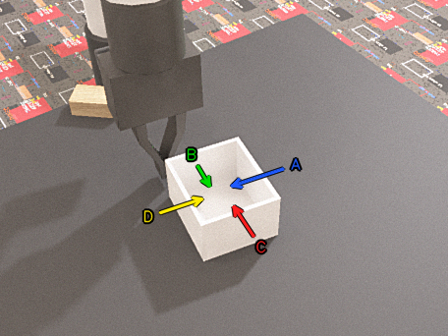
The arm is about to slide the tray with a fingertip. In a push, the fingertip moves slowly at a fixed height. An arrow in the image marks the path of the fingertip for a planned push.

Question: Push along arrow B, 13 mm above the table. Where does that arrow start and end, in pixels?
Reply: From (197, 166) to (209, 185)

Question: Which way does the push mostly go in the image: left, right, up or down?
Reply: down

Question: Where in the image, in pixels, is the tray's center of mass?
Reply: (221, 200)

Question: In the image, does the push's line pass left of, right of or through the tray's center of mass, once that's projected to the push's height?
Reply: Through it

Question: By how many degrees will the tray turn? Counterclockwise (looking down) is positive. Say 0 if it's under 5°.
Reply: 0
